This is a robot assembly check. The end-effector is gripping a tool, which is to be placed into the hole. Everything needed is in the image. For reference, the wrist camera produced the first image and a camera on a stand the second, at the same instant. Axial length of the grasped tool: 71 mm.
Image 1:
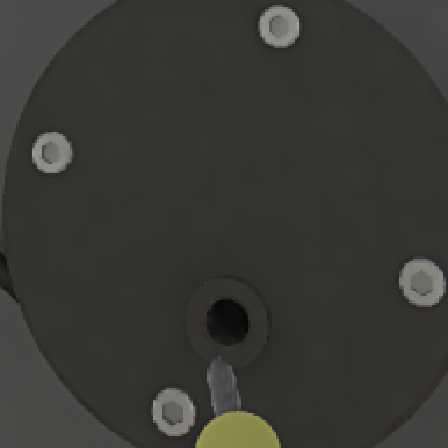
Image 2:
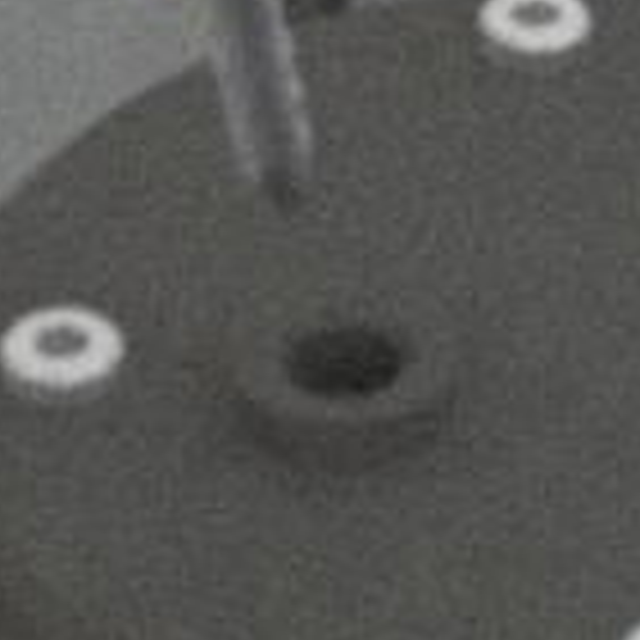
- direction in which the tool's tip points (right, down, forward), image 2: [0.10, 0.43, 0.90]

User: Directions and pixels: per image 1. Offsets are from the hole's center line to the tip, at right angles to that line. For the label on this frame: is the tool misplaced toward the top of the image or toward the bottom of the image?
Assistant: Bottom

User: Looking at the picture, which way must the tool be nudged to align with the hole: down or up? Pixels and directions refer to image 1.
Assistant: Up
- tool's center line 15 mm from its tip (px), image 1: (228, 411)
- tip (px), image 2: (291, 223)
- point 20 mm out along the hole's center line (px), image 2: (333, 17)
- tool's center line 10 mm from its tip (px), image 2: (262, 99)
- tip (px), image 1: (216, 356)
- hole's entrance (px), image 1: (226, 323)
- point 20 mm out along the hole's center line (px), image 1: (201, 353)
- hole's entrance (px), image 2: (343, 352)

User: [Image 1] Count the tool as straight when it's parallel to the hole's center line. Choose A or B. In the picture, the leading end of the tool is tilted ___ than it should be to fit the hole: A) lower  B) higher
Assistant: B

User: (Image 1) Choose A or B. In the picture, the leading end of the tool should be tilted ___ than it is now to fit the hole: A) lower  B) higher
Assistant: A
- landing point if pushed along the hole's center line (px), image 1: (226, 342)
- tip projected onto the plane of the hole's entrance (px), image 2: (297, 363)

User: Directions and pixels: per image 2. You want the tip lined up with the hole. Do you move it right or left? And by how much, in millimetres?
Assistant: 2 mm right

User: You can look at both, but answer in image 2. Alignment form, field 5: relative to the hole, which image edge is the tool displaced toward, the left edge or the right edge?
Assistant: Left edge

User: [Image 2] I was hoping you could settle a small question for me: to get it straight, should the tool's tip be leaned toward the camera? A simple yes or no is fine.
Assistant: Yes

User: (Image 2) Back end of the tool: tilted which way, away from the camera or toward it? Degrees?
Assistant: Toward the camera, 19°
